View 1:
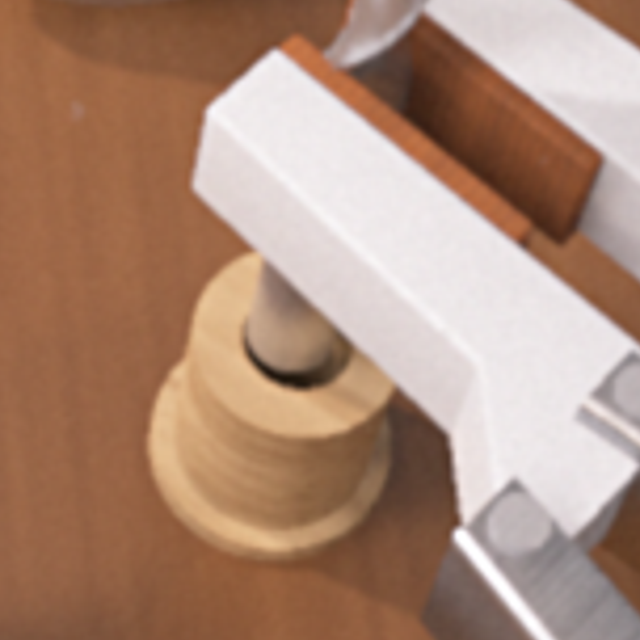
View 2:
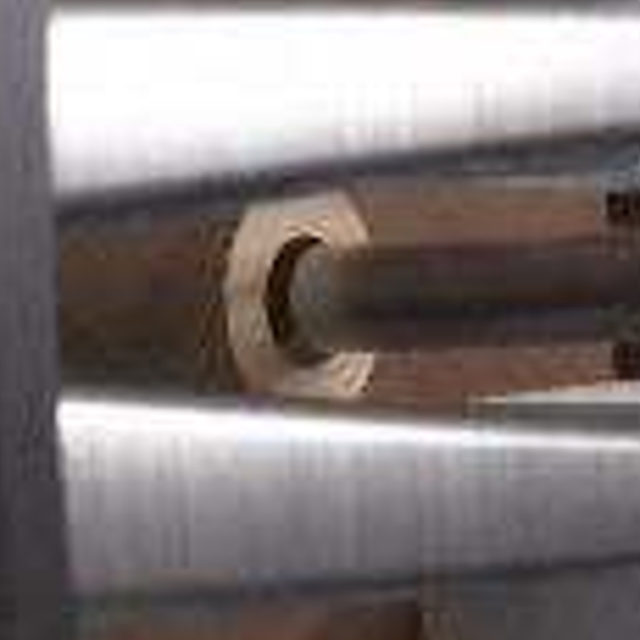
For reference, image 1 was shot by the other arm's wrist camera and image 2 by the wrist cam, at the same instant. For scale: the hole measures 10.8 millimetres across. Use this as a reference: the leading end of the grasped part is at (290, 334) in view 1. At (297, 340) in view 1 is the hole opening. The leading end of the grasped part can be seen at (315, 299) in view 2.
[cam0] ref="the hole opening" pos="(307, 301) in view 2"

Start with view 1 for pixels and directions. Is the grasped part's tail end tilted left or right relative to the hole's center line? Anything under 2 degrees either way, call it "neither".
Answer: neither
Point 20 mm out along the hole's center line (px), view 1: (325, 238)
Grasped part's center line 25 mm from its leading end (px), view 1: (324, 206)
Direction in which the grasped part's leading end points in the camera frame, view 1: [-0.06, 0.56, 0.82]
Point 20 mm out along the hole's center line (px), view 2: (512, 294)
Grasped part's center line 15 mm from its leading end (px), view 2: (465, 294)
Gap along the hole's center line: 0.2 mm
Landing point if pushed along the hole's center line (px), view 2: (313, 299)
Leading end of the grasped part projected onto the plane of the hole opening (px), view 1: (290, 335)
